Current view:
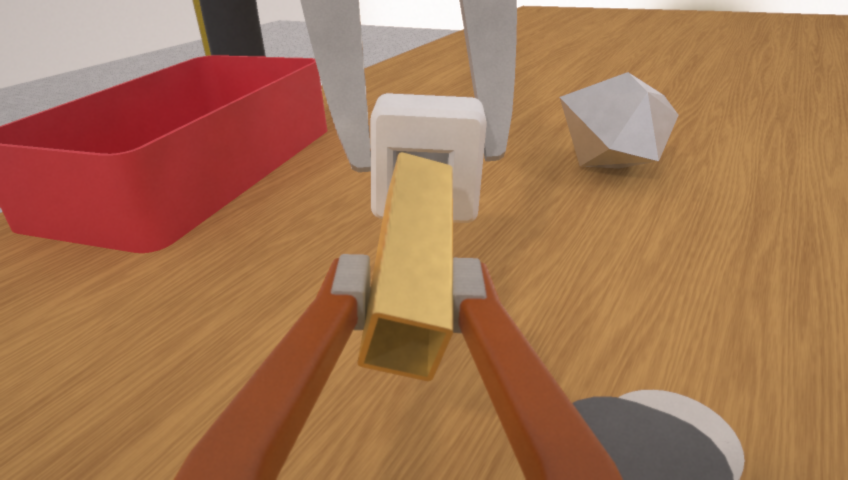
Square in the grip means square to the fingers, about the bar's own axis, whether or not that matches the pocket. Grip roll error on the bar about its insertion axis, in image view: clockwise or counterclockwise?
clockwise
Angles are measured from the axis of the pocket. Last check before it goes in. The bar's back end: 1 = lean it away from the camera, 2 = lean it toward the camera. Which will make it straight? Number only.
2
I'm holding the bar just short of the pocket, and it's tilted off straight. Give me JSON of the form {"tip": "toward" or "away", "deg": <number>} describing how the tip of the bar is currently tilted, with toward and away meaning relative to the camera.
{"tip": "toward", "deg": 7}
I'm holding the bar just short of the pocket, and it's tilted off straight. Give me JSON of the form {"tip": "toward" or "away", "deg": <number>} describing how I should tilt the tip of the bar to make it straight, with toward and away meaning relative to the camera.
{"tip": "away", "deg": 7}
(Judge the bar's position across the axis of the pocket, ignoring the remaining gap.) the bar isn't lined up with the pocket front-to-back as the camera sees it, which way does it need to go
back, away from the camera
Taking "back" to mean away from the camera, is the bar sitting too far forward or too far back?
too far forward
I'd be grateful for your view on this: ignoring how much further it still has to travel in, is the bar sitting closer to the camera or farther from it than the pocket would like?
closer
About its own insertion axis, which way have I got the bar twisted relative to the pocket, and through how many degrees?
Clockwise, through 14 degrees.
